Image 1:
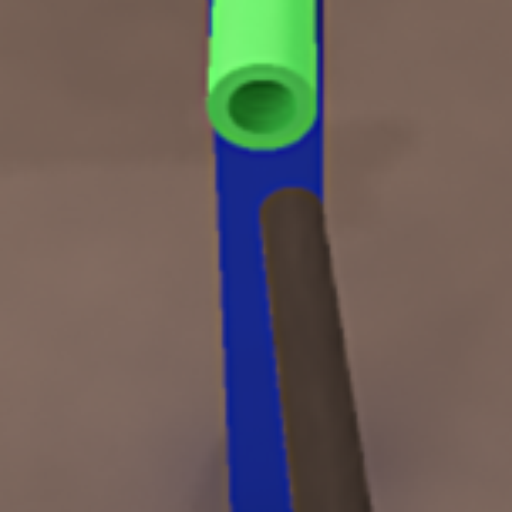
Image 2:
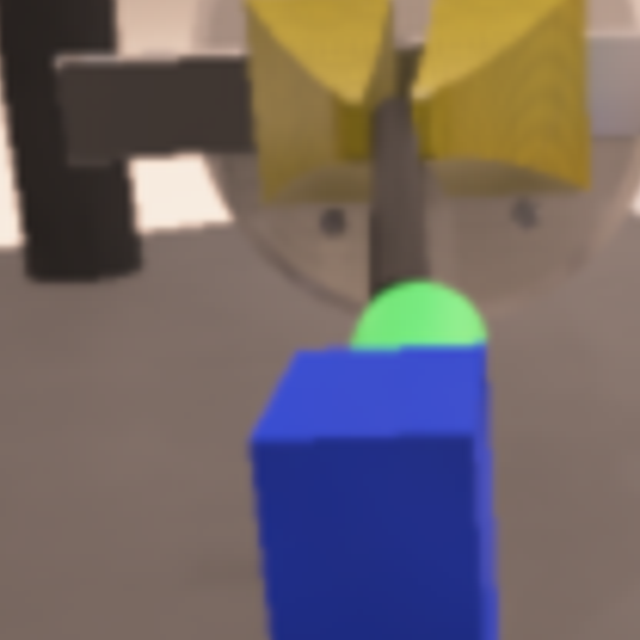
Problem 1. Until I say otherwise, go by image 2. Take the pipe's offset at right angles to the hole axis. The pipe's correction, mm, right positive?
3.0 mm
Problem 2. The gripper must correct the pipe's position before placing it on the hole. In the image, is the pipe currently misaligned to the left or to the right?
To the left
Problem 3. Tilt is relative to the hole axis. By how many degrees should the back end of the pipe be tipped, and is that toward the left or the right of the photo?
5°, toward the right.
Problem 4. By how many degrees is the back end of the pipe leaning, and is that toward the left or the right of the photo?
5°, toward the left.
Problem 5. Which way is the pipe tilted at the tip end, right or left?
Right
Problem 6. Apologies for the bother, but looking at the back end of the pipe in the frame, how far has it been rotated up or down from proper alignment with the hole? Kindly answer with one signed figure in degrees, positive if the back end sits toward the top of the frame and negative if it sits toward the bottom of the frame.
+3°
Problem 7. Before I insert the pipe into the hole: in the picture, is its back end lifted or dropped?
Lifted
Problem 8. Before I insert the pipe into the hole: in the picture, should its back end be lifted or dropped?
Dropped
